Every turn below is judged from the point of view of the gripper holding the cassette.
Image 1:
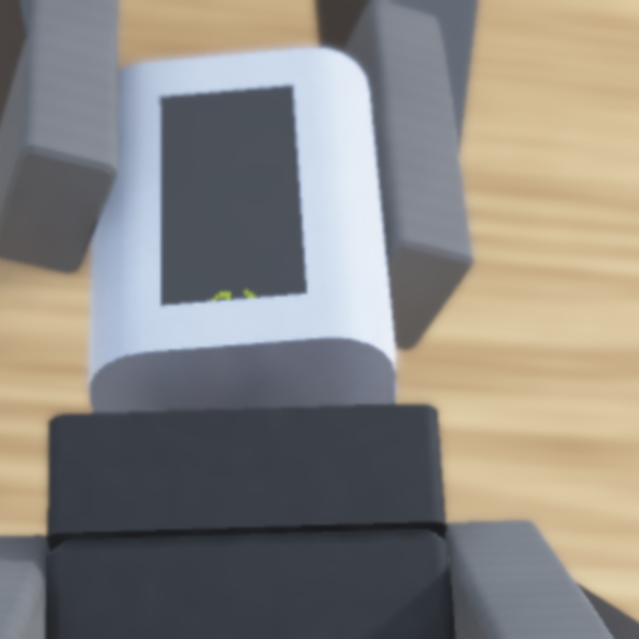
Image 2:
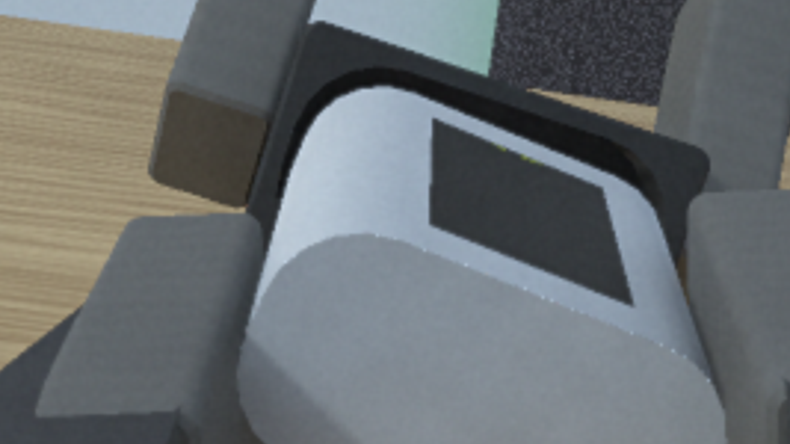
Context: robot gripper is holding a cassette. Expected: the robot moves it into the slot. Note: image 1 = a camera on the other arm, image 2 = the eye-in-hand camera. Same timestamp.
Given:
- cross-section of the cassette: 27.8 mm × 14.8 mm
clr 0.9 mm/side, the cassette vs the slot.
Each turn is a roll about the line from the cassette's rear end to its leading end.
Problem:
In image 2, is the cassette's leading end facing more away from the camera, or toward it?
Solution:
Away

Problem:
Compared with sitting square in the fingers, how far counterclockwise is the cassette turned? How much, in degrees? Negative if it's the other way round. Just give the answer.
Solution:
-25

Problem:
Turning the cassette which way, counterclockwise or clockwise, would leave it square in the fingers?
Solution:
Counterclockwise
